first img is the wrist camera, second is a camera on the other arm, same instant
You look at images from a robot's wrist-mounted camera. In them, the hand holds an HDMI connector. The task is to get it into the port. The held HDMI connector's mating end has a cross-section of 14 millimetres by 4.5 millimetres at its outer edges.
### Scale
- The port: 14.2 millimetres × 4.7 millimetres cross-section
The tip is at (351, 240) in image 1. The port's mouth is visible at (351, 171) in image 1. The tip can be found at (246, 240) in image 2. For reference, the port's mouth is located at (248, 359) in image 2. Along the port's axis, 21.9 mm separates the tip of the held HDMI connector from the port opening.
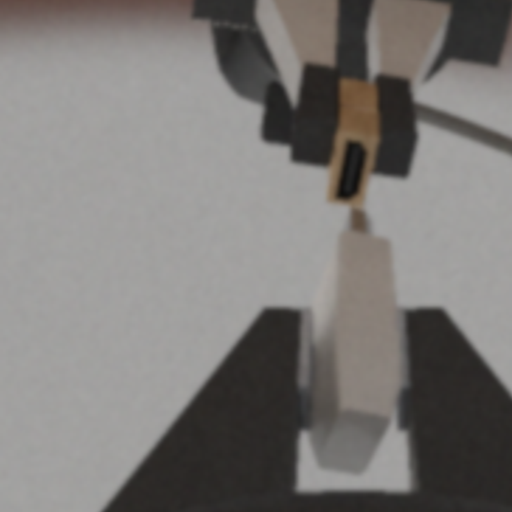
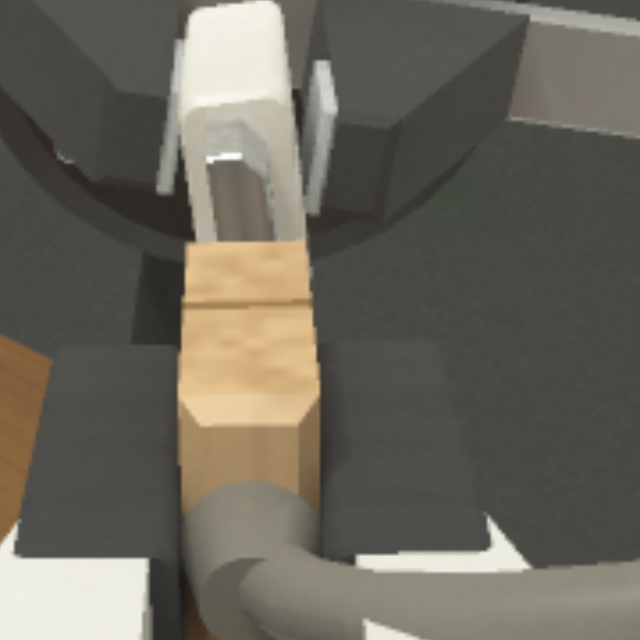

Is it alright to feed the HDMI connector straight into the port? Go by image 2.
No. Roll the HDMI connector 6° counterclockwise, as seen from its tail end. Then guide it straight in.
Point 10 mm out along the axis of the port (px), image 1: (351, 200)
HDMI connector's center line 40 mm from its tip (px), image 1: (352, 419)
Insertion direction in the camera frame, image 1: [0.00, -0.47, 0.88]
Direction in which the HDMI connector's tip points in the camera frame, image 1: [0.00, -0.47, 0.88]
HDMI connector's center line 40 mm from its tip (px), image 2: (244, 91)
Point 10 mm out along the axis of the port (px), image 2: (247, 300)
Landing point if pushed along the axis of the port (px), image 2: (248, 359)
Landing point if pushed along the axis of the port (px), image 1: (351, 171)
